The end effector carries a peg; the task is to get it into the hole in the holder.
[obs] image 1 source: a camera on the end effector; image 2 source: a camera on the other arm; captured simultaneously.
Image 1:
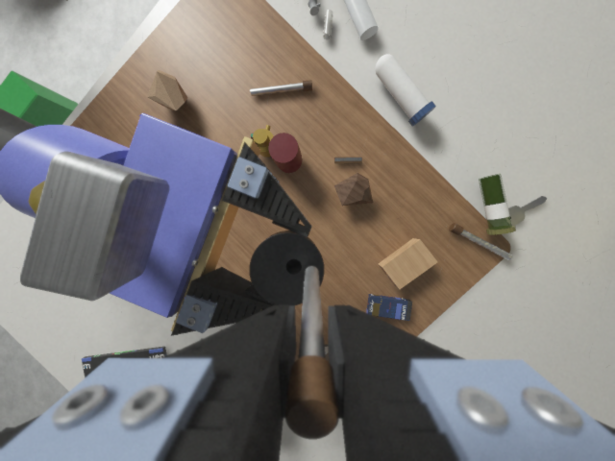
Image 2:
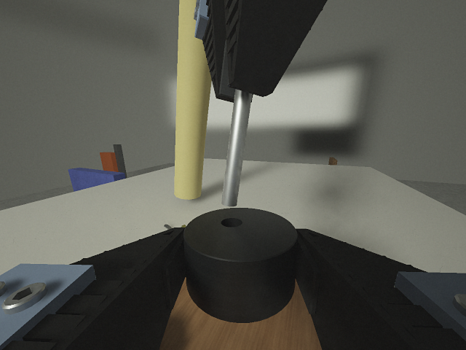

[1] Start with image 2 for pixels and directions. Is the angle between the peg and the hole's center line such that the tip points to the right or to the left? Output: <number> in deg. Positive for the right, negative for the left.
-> -8.0
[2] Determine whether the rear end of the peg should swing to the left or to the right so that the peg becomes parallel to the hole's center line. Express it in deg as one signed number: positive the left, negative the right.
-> 8.0
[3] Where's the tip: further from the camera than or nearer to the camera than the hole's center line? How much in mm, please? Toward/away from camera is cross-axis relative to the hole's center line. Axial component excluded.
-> 10.3 mm further
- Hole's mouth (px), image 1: (293, 266)
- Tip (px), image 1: (311, 272)
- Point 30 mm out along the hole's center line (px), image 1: (292, 283)
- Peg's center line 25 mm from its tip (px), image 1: (311, 294)
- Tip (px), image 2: (229, 203)
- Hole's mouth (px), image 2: (231, 222)
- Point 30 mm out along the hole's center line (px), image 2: (230, 150)
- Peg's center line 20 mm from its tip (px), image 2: (234, 162)
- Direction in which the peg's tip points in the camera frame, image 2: [-0.13, 0.98, 0.15]
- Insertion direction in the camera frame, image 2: [0.01, 0.99, 0.13]
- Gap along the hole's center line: 4.8 mm
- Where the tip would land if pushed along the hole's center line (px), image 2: (229, 213)
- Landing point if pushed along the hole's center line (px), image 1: (311, 270)
